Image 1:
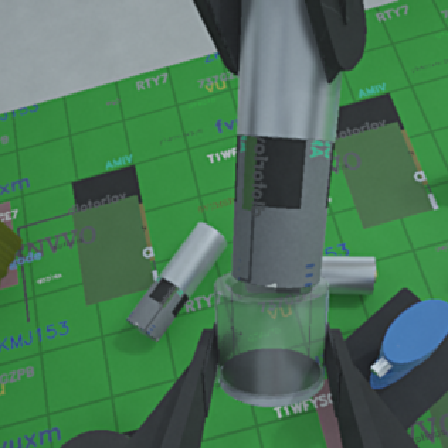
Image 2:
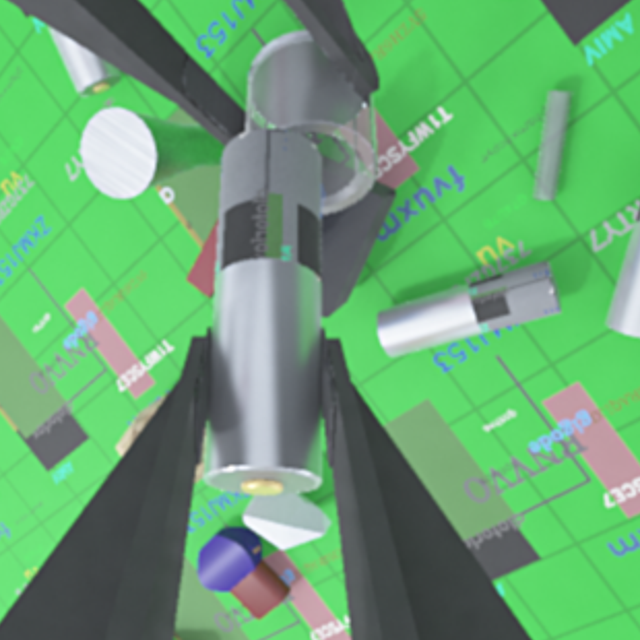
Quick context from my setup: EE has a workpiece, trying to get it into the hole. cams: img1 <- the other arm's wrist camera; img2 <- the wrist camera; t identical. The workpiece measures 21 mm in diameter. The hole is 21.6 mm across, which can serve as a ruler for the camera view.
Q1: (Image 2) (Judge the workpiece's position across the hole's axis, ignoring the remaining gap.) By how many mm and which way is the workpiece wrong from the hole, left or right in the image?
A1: 8.6 mm left

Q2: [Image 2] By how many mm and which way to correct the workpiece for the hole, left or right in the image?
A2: 8.6 mm right

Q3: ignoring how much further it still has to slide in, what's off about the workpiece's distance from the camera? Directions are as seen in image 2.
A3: it's too close

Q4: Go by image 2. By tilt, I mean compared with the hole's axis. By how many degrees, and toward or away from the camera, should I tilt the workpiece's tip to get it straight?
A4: 6 degrees, away from the camera.

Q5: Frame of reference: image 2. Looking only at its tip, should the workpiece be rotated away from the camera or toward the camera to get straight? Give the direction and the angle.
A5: Away from the camera, 6°
